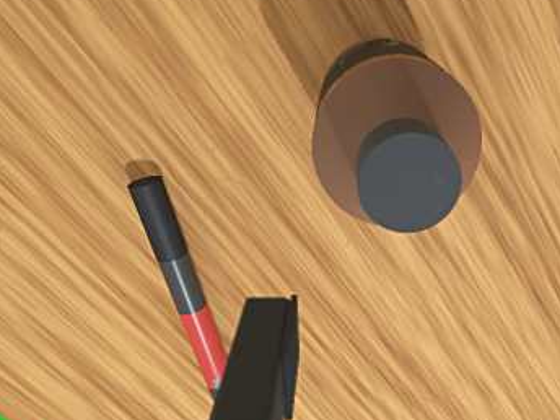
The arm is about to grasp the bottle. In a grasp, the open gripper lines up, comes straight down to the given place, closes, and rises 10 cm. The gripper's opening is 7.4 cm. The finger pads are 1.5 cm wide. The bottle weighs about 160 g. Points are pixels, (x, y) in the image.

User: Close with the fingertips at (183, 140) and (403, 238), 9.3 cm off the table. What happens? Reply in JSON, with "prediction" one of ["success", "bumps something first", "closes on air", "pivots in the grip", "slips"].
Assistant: {"prediction": "slips"}
